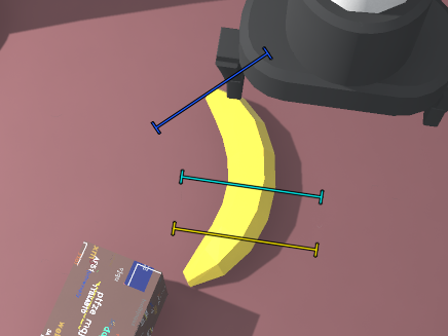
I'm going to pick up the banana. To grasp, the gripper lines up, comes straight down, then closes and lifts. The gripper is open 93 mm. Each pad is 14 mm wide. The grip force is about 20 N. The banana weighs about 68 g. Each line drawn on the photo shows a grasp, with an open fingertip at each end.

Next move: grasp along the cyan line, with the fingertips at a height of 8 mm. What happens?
It's held firmly, and lifts cleanly.
